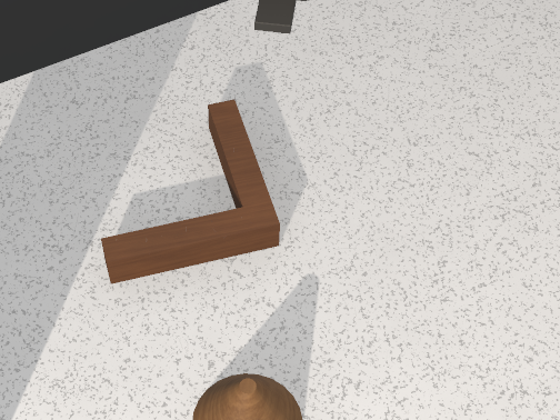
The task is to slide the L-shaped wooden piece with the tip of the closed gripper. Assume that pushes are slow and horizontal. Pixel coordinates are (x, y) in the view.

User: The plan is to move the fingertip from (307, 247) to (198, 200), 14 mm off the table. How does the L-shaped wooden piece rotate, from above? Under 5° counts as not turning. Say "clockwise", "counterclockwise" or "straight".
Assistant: straight
